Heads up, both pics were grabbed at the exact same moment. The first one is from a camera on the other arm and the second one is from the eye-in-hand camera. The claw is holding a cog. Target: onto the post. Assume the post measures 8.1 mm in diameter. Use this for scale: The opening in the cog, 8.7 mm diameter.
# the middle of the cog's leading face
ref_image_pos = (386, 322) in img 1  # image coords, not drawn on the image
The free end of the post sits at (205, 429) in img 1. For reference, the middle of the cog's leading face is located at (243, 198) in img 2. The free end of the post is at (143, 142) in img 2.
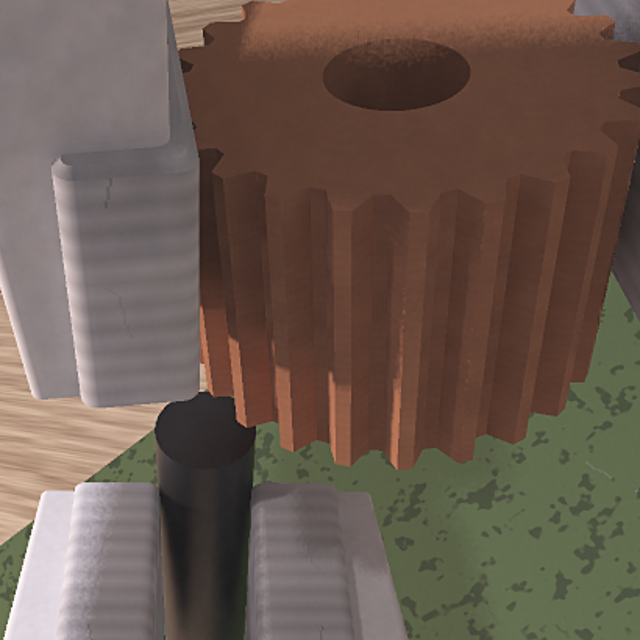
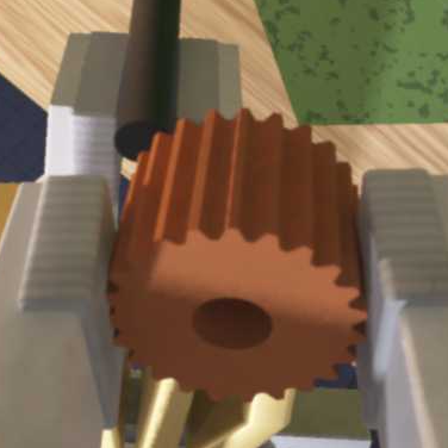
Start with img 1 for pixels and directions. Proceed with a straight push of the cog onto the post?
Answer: Not yet. Swing the cog's rear end 5.7° right and 3.0° towards the camera, pivoting on its leading end. Shift the cog 13 mm left and 3 mm towards the camera. Then slide it straight on.
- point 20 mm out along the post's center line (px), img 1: (205, 232)
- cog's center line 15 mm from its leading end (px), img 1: (393, 141)
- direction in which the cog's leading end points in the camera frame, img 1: [0.11, 0.70, 0.71]
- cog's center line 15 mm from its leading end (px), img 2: (234, 290)
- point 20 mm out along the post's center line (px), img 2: (132, 259)
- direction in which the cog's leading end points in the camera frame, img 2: [0.11, -0.61, 0.78]
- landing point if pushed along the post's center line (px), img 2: (241, 142)
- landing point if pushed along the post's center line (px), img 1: (370, 416)
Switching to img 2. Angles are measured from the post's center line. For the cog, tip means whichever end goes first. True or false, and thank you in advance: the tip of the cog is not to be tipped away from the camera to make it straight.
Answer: True
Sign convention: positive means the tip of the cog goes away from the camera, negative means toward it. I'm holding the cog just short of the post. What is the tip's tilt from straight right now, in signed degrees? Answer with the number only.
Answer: 3.9
